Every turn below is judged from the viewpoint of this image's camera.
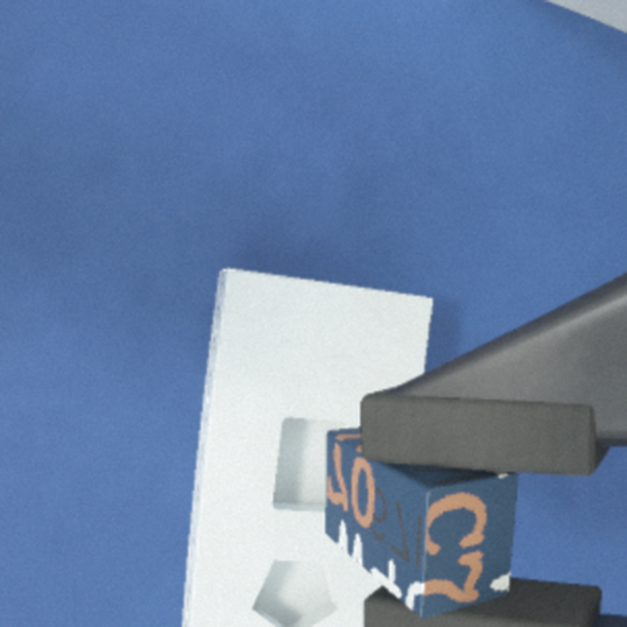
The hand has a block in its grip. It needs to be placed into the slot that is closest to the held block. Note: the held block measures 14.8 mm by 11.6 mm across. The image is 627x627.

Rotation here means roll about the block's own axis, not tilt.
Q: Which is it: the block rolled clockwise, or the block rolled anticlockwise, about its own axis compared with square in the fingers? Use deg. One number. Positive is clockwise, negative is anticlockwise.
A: 0
